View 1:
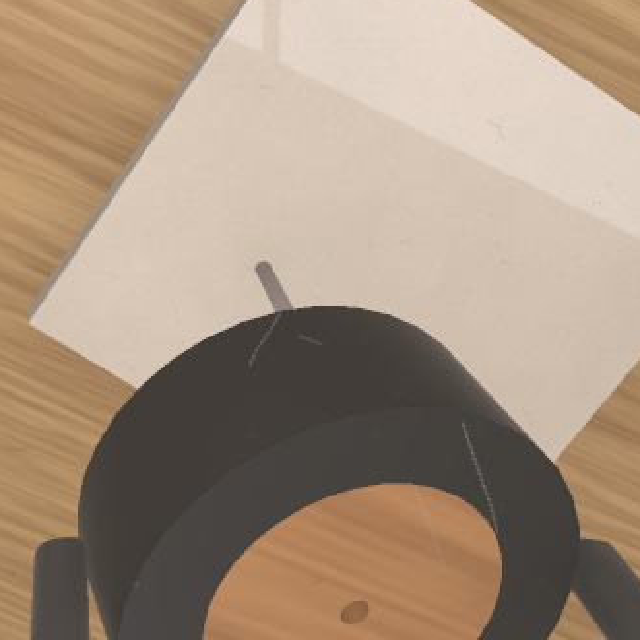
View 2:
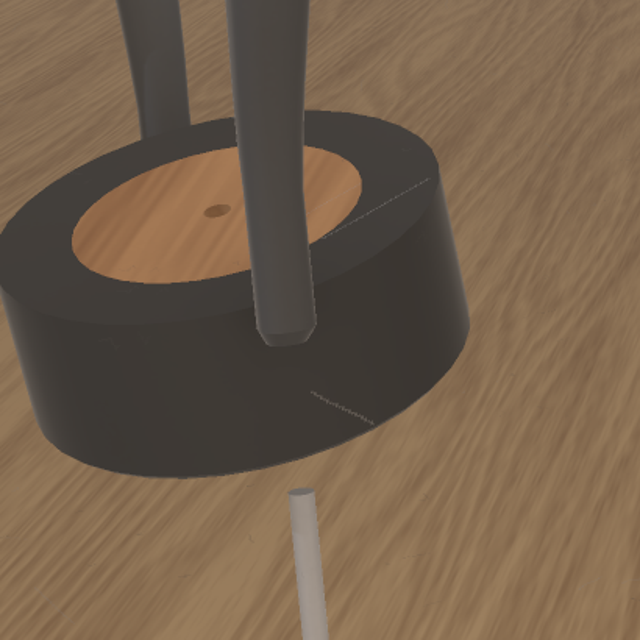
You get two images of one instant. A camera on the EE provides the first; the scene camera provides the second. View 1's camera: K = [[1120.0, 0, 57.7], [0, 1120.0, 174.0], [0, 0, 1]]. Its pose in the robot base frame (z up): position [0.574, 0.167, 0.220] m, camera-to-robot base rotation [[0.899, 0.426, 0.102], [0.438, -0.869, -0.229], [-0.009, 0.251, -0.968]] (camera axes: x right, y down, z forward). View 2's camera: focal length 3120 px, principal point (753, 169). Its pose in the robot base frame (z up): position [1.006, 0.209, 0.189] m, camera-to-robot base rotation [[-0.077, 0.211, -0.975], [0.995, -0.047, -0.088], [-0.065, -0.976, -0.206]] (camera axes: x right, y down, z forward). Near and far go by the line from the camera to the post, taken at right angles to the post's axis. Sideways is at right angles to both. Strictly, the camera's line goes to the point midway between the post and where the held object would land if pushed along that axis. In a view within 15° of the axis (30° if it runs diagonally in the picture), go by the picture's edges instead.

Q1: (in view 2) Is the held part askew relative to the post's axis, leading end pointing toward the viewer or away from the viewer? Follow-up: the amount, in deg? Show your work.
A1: If it were straight, the held part would be seen about 75° from end-on
It's seen about 62° from end-on
Its tail end leans 75 - 62 = 13° toward the viewer, so its leading end points away from the viewer
Answer: Away, 13°
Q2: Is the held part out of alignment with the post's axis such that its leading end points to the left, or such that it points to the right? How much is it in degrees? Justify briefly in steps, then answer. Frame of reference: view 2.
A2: Leading end at (254, 362)
20 mm back along its center line: (220, 222)
If it were straight, that would be at (238, 207)
The difference has a component of 19.7 px to the left
At about 8.19 px/mm, that's 19.7 / 8.19 = 2.4 mm
Its tail end leans asin(2.4 / 20) = 7° that way, so its leading end points to the right
Answer: Right, 7°
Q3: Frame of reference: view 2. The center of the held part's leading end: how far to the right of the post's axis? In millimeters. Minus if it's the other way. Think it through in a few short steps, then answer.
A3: Leading end at (254, 362), post at (301, 491)
Gap along the axis ≈ 14.5 mm
Pushed straight on, it lands at (265, 471)
Its miss has a component of 33.5 px to the left
Scale that way ≈ 8.08 px/mm
Offset = 33.5 / 8.08 = 4.1 mm
Answer: -4.1
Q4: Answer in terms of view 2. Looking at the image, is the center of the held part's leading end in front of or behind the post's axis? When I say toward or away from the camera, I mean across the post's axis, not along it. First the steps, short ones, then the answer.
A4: View 2: leading end at (254, 362), post at (301, 491)
View 1: leading end at (283, 487), post at (341, 422)
Let g be the gap along the axis, d the offset away from view 2's camera, and s the offset to the right in view 2
s ≈ -4.2 mm
In view 2 it looks 16.8 mm out along the axis: 0.96 g + 0.29 d = 16.8
In view 1 it looks -10.5 mm across the axis (right is positive): -0.77 d + 0.63 s = -10.5
Solving: g = 14.4 mm, d = 10.2 mm
Answer: Behind
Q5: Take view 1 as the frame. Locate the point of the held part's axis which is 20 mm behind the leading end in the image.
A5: (349, 601)
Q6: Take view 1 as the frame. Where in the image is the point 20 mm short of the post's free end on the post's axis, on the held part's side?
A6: (378, 496)
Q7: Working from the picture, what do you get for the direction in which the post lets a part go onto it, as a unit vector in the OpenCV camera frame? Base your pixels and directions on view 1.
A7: [0.01, -0.25, 0.97]
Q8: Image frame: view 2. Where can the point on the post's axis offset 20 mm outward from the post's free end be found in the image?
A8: (285, 335)
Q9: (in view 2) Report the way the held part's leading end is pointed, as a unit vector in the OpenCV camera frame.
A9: [0.14, 0.89, 0.44]
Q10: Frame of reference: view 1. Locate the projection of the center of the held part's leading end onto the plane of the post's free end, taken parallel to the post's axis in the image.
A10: (264, 434)
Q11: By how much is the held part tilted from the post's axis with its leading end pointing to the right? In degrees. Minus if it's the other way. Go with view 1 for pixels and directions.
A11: -7
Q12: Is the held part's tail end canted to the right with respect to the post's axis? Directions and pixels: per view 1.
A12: Yes
